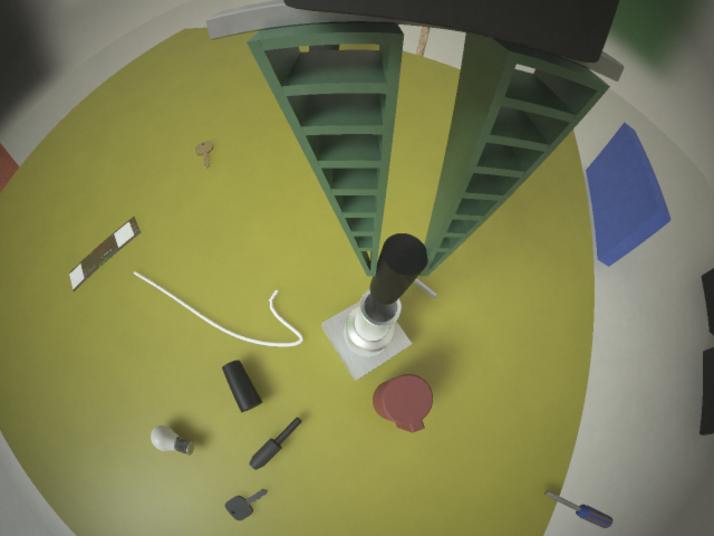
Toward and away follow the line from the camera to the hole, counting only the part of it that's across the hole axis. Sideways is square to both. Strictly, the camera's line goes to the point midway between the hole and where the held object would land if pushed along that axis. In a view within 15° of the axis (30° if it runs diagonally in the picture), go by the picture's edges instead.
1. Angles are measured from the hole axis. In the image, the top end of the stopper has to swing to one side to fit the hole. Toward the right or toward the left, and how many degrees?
Toward the left, 2.3°
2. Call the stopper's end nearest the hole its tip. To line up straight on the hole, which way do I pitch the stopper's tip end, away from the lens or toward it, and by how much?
Away from the lens, 1.5°
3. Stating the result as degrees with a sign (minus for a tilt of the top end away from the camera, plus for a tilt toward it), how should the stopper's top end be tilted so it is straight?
+1.5°
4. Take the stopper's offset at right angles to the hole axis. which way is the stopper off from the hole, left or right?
left
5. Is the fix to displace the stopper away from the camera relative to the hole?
No
